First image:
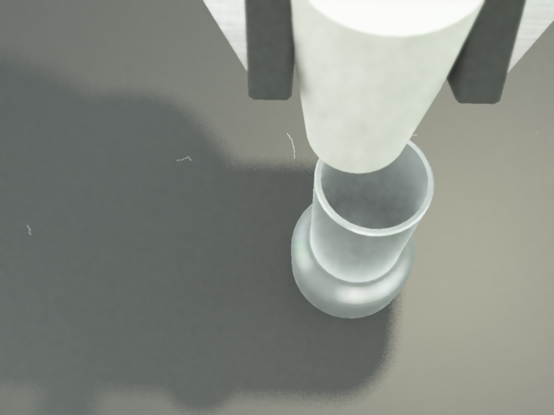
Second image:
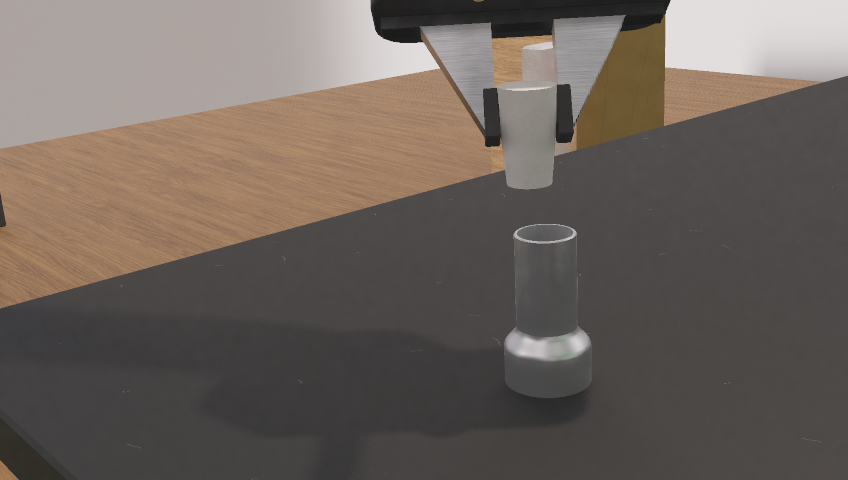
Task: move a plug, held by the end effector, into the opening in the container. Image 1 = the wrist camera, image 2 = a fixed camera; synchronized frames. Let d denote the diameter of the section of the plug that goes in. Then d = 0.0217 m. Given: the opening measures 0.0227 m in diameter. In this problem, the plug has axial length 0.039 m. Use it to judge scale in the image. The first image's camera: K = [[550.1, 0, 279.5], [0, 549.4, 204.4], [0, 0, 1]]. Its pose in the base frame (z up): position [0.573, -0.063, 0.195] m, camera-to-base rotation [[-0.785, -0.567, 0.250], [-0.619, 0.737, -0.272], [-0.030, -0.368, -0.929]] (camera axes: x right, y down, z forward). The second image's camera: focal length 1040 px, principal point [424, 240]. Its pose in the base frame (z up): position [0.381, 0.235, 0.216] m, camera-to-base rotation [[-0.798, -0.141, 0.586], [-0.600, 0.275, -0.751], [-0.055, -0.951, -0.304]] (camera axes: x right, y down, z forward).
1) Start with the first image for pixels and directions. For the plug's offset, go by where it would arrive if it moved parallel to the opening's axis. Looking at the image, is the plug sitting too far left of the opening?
Yes
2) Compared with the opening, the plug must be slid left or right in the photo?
Right
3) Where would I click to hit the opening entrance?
[374, 178]
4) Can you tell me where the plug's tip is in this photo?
[356, 127]
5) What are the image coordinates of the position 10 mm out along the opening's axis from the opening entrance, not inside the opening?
[380, 157]
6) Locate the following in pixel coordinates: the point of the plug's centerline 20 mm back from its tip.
[370, 58]
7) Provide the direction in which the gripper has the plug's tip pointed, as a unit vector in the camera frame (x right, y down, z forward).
[0.03, 0.37, 0.93]
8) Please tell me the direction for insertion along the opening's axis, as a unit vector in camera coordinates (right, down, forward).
[0.03, 0.37, 0.93]
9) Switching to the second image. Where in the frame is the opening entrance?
[545, 232]
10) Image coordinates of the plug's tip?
[529, 183]
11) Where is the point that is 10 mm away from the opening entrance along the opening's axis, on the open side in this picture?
[544, 209]
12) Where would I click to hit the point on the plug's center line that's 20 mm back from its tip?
[528, 134]
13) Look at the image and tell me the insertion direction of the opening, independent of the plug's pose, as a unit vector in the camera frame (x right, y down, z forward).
[0.06, 0.95, 0.30]
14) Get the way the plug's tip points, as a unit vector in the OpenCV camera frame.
[0.06, 0.95, 0.30]
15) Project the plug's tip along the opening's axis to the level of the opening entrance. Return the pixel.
[530, 233]
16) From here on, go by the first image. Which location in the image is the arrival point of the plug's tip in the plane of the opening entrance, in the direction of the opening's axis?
[347, 176]
